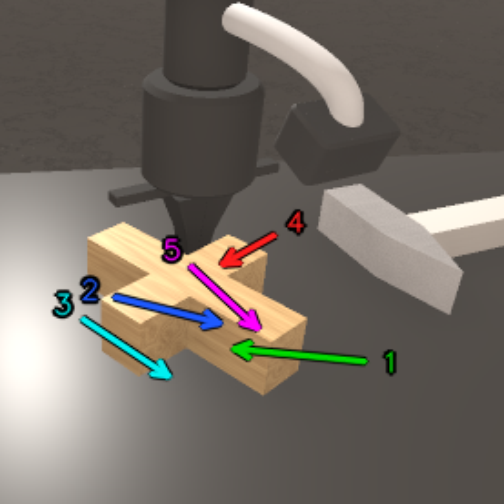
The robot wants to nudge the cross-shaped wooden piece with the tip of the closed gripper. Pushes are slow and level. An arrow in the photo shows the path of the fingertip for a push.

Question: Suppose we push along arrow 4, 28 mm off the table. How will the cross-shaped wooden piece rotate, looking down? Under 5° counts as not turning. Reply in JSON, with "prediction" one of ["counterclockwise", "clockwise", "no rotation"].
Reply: {"prediction": "no rotation"}
